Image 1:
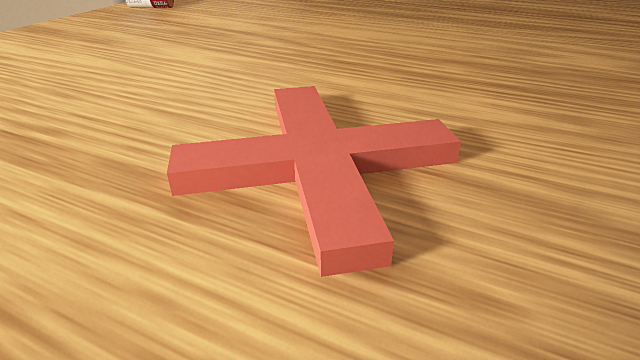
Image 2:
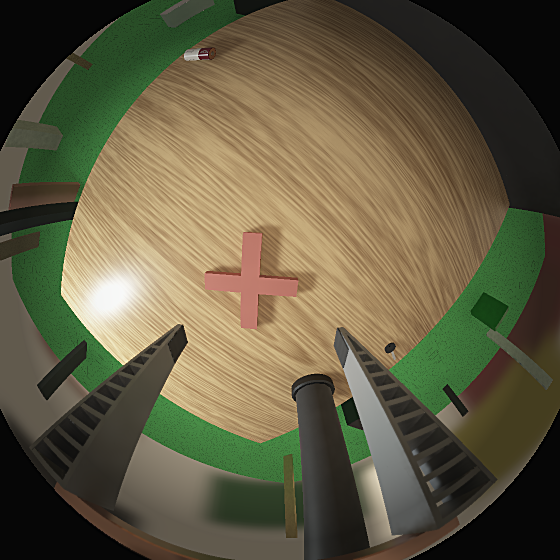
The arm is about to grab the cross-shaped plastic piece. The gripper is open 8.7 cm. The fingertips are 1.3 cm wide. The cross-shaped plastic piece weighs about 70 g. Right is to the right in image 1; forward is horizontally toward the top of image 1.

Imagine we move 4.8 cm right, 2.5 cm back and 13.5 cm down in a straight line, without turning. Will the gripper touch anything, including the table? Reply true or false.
false
